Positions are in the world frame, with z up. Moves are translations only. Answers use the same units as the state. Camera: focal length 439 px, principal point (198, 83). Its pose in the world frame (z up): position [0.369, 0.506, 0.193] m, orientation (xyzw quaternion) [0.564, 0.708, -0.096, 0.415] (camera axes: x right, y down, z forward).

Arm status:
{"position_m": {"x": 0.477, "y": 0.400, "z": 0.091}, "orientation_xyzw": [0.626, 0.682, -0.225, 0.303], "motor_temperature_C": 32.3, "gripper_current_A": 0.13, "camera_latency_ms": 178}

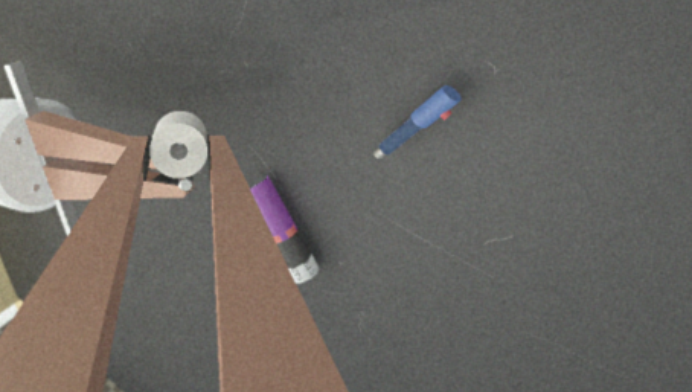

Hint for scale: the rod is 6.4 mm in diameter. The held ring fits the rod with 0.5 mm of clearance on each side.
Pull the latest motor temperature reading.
32.3 C
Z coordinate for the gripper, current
0.091
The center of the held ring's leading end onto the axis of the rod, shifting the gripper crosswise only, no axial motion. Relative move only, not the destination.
{"x": 0.025, "y": 0.007, "z": 0.003}
